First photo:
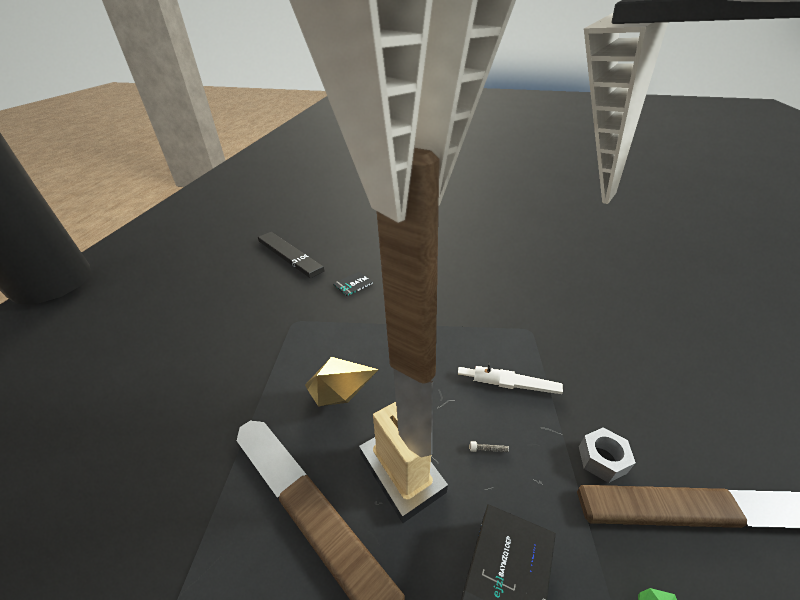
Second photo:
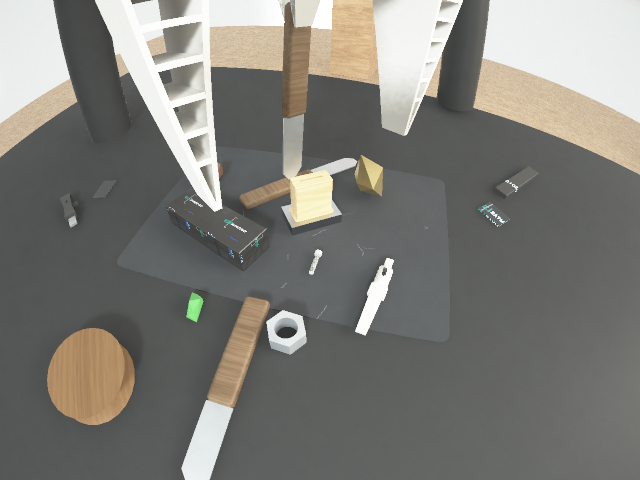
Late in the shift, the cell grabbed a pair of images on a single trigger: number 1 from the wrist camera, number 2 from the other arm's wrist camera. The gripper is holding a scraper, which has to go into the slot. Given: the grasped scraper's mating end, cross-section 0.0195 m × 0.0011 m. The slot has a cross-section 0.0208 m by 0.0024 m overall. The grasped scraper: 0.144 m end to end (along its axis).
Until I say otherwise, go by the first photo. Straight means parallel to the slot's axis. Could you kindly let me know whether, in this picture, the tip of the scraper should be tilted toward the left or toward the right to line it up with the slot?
The tip should be tilted toward the left.
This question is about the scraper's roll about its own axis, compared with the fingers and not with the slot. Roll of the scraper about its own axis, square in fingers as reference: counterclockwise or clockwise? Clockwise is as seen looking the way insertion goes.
counterclockwise
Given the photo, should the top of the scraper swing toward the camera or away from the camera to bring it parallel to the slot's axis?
toward
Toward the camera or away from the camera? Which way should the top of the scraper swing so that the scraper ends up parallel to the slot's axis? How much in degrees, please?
3° toward
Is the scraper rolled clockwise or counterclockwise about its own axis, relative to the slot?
counterclockwise
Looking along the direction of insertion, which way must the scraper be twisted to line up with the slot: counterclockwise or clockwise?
clockwise
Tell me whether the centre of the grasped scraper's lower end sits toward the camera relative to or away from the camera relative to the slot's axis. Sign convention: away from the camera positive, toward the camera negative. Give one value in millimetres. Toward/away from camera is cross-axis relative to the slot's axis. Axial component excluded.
-15.3
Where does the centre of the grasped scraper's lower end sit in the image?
(415, 453)
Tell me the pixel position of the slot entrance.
(401, 429)
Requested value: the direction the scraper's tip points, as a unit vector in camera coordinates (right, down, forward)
[0.04, 0.79, 0.61]
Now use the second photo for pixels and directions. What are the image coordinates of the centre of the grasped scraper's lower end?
(291, 177)
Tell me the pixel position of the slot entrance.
(311, 178)
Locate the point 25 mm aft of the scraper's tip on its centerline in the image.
(292, 152)
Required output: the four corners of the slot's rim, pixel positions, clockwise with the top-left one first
(299, 180), (321, 175), (322, 176), (300, 182)
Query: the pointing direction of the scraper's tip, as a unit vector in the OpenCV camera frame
[-0.07, 0.69, 0.72]
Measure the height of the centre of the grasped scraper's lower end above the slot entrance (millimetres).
3.8
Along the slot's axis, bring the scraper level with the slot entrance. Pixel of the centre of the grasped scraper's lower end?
(292, 181)
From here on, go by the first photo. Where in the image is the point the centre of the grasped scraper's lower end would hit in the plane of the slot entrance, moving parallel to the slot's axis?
(415, 456)
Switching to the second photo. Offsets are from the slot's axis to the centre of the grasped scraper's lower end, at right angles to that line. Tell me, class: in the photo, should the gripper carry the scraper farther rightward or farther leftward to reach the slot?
It should carry it farther rightward.
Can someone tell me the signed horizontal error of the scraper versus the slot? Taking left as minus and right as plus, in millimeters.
-16.6 mm
